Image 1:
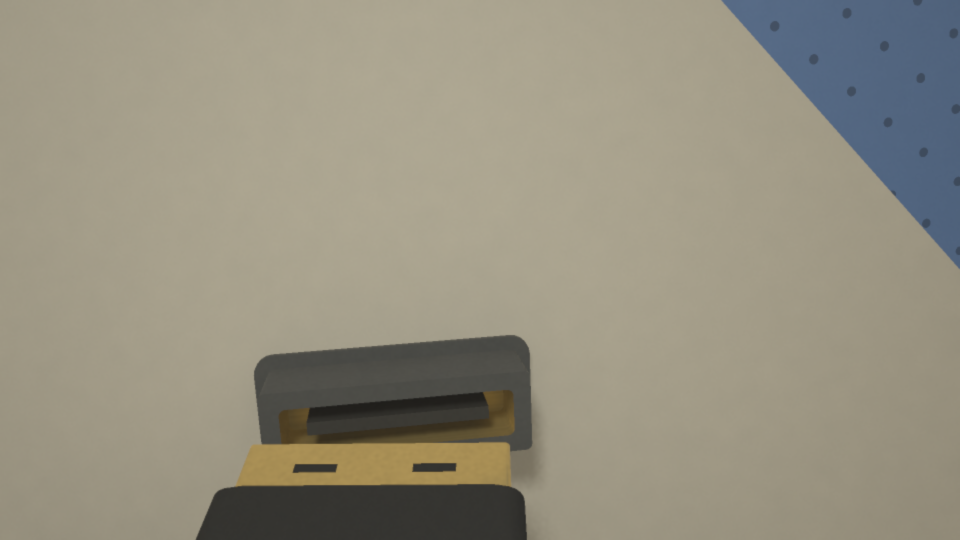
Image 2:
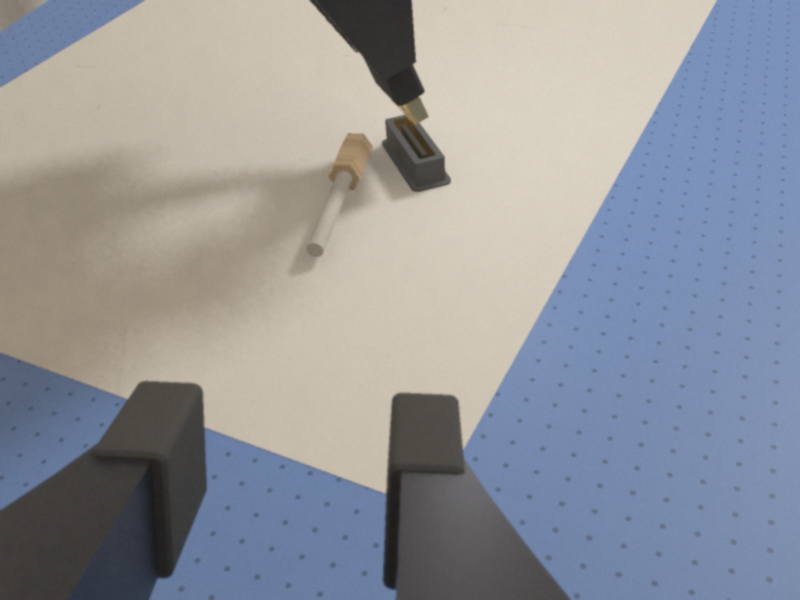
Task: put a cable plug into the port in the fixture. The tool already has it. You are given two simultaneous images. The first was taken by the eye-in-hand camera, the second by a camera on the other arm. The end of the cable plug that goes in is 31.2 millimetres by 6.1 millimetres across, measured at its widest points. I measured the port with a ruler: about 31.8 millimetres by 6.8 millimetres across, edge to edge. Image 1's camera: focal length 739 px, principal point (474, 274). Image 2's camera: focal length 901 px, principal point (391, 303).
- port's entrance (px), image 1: (399, 422)
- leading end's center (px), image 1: (381, 460)
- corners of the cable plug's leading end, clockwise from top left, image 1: (250, 443), (509, 441), (509, 478), (258, 480)
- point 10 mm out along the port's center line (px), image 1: (402, 455)
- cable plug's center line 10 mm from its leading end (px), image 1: (370, 526)
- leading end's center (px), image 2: (409, 108)
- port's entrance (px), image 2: (413, 137)
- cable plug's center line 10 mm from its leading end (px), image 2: (398, 85)
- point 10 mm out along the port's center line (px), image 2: (412, 113)
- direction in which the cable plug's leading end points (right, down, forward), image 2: [0.41, 0.73, 0.55]
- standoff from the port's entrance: 11 mm
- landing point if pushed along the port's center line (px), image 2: (411, 134)
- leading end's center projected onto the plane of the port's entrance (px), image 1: (380, 424)

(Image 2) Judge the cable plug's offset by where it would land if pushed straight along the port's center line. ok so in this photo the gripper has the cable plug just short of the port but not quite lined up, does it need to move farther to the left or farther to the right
farther to the right

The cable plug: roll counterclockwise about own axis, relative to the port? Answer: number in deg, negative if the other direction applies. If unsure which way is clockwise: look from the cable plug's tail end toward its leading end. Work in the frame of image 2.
0

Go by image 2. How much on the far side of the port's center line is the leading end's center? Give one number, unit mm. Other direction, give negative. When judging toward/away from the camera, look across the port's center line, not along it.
2

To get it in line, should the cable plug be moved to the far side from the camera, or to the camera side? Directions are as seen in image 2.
To the camera side, 2 mm.

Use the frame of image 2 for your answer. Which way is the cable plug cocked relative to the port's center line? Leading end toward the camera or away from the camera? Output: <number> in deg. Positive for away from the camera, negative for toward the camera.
-3

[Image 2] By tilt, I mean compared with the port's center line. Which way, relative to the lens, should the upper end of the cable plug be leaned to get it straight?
Toward the lens

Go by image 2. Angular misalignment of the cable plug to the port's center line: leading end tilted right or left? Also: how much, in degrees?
20 degrees right

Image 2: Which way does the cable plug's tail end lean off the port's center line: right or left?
left
